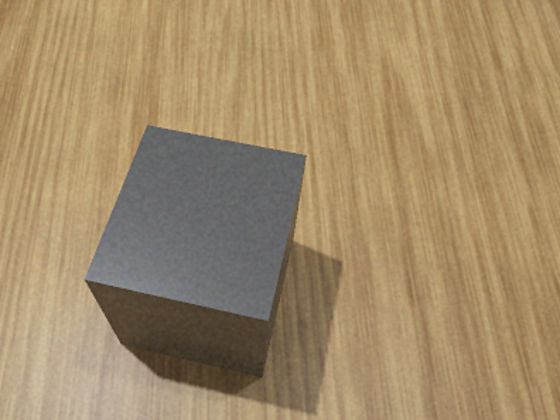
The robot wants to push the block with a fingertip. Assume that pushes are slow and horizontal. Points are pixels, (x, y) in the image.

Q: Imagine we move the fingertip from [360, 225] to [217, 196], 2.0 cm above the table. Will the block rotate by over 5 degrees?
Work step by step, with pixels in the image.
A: In the image, it goes mostly left.
The center of mass is at [207, 256]. Projected to the push's height, it's at [208, 264].
The push's line passes above the center of mass.
Pushing left, above the center of mass, turns it counterclockwise.
Answer: Yes.
